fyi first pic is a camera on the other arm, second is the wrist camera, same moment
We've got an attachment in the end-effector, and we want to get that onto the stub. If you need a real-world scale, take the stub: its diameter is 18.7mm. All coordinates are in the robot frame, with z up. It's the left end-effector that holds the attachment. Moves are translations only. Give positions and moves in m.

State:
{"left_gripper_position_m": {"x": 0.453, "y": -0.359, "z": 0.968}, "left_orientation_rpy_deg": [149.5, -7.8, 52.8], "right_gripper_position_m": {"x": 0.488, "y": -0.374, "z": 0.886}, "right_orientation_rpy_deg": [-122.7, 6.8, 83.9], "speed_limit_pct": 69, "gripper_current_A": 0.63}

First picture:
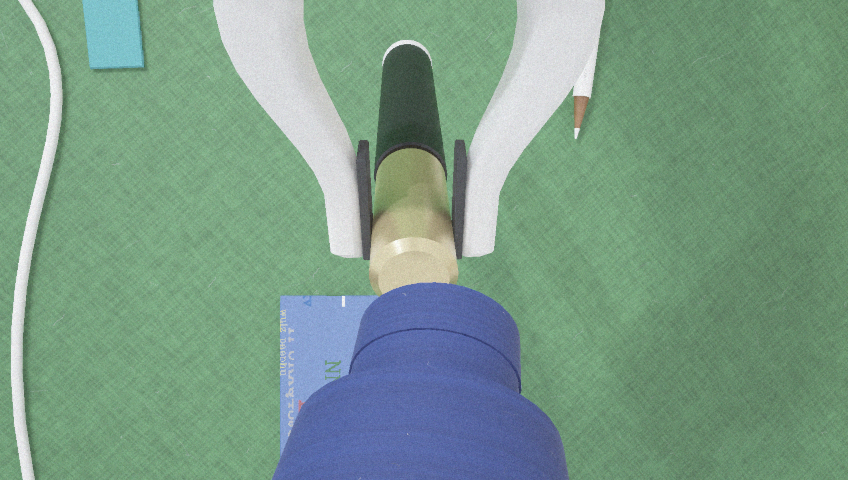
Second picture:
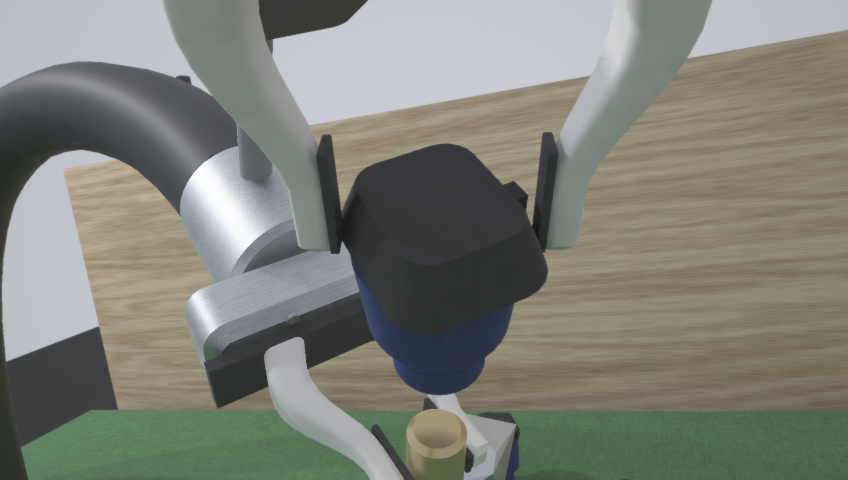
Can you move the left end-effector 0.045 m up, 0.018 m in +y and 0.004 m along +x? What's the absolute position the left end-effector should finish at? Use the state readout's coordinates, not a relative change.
{"x": 0.457, "y": -0.341, "z": 1.013}
